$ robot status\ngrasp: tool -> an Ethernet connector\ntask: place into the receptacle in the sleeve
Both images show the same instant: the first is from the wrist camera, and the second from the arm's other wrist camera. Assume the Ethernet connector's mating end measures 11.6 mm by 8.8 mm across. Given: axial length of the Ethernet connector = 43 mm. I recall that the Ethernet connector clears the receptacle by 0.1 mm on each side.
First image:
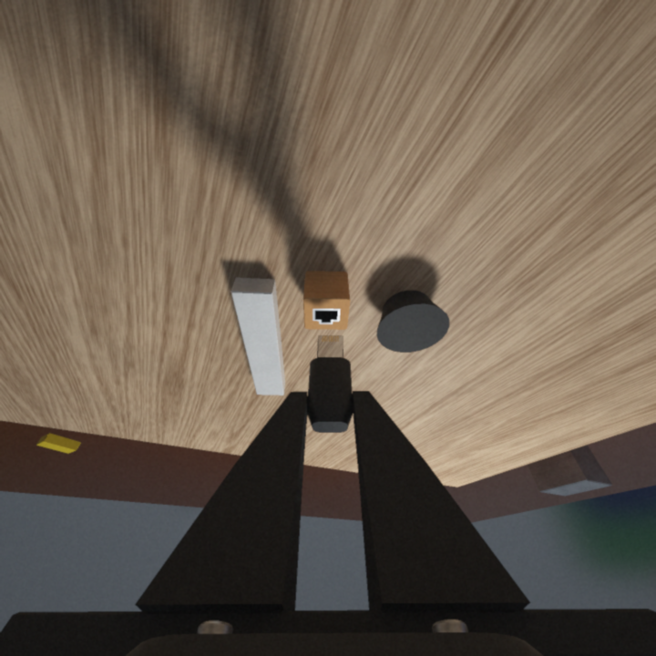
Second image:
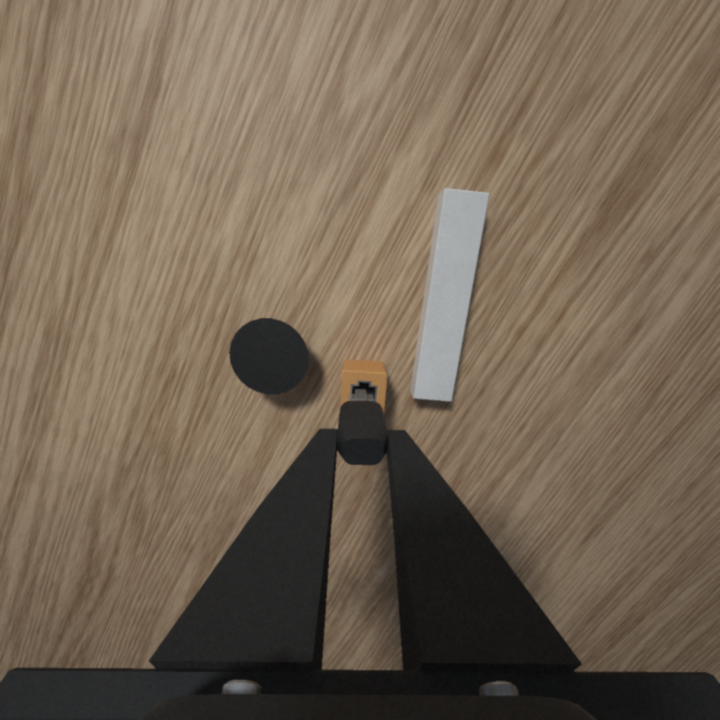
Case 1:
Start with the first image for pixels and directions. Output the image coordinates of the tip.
[330, 339]

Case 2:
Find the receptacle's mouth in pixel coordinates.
[326, 315]

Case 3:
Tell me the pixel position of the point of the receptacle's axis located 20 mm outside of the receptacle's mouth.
[326, 345]

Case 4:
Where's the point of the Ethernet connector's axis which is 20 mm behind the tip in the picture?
[330, 375]

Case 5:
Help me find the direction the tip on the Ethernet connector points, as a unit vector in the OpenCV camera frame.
[0.01, -0.73, 0.68]

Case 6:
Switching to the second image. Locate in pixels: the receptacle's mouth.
[363, 392]

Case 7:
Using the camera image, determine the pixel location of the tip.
[360, 400]

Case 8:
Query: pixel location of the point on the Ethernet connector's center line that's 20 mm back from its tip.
[361, 420]

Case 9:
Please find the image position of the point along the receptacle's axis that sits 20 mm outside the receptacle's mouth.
[364, 408]

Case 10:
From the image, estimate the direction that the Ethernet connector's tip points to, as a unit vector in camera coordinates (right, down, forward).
[-0.02, -0.26, 0.97]

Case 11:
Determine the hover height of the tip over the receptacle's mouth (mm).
15

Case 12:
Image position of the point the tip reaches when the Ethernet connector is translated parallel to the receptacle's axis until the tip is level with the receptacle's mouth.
[359, 389]

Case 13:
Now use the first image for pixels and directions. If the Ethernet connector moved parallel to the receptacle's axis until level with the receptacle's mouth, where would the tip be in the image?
[330, 317]

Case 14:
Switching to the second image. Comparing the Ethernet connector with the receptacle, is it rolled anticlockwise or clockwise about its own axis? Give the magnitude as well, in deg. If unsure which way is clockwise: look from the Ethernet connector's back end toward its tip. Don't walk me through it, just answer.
2 deg anticlockwise

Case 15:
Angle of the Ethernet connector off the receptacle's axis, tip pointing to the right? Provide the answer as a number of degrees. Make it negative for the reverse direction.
-1

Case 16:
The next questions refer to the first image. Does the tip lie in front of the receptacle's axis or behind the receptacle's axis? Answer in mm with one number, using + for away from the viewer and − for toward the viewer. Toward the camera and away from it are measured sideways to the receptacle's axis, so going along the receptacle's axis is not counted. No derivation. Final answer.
2

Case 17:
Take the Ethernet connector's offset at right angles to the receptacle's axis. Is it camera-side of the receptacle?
No.
